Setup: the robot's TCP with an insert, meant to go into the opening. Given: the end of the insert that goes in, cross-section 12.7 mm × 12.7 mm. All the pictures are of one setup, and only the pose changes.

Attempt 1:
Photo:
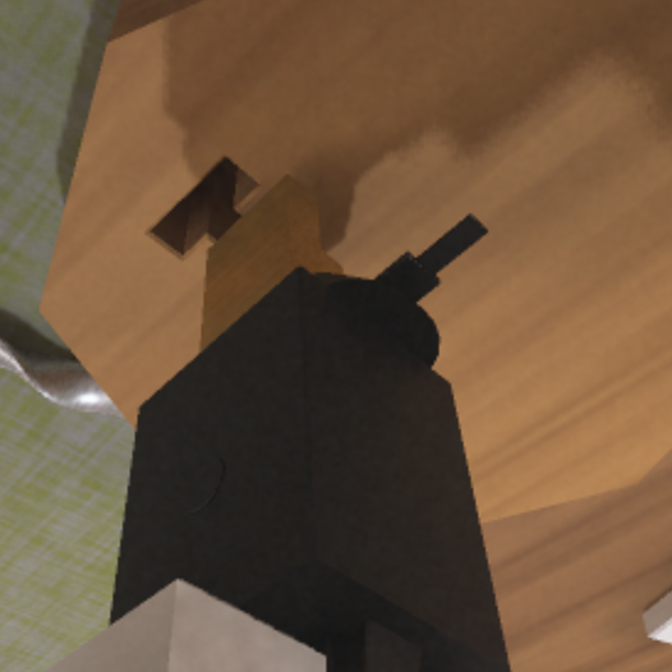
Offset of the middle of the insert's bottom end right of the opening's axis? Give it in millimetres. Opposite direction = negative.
6.4

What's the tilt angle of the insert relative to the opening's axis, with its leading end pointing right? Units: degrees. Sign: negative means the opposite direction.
-2

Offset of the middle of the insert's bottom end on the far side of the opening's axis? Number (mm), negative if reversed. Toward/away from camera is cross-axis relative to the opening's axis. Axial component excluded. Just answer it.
-1.1

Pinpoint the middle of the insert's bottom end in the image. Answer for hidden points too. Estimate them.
(289, 244)

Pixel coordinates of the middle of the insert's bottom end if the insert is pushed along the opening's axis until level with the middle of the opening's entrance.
(290, 228)

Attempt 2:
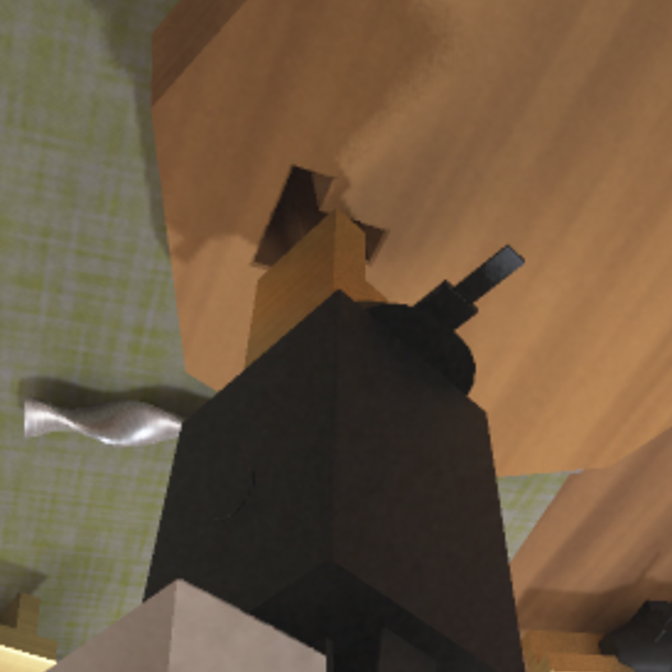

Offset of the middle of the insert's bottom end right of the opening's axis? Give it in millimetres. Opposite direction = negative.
0.2

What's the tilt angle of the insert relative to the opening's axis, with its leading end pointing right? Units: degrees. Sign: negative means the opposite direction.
8

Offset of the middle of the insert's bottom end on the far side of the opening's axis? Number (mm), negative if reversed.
2.5

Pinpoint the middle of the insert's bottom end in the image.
(337, 276)

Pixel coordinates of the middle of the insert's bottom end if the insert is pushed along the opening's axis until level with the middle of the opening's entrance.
(331, 249)

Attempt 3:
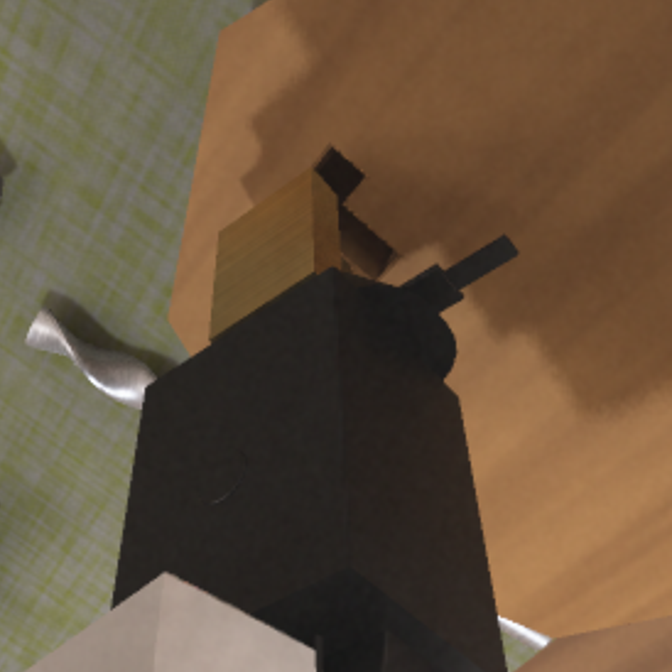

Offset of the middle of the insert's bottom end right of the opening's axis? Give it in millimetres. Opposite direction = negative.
-3.5

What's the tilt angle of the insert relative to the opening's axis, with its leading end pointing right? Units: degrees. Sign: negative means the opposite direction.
-18

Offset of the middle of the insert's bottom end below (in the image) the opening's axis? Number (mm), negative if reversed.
-0.3

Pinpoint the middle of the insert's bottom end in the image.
(301, 236)

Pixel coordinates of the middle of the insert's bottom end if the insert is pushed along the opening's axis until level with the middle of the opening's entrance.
(311, 224)
